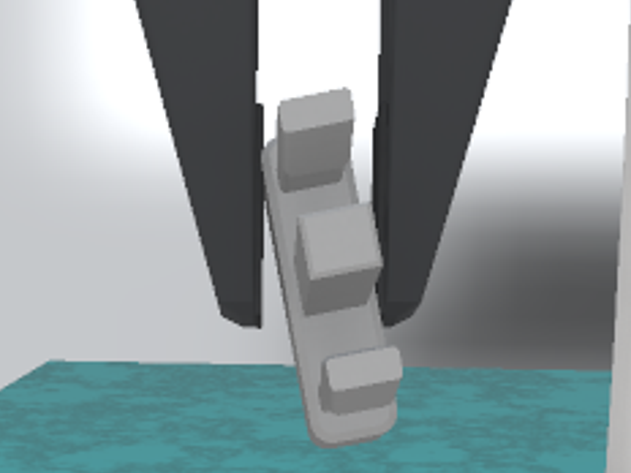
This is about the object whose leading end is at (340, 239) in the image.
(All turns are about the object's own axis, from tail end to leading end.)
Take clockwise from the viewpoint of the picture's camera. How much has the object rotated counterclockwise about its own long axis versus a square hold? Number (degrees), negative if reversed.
11.1
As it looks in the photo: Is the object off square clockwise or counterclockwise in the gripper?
Counterclockwise
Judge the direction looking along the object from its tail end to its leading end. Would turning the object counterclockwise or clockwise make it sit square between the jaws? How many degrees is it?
11.1° counterclockwise
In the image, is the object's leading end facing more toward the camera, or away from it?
Toward
